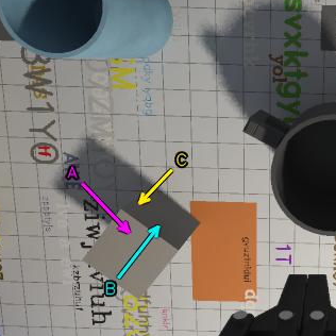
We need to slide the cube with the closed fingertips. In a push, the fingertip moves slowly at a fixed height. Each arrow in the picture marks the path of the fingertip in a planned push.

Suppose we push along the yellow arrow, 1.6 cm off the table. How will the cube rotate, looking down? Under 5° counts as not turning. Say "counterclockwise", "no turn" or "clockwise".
counterclockwise
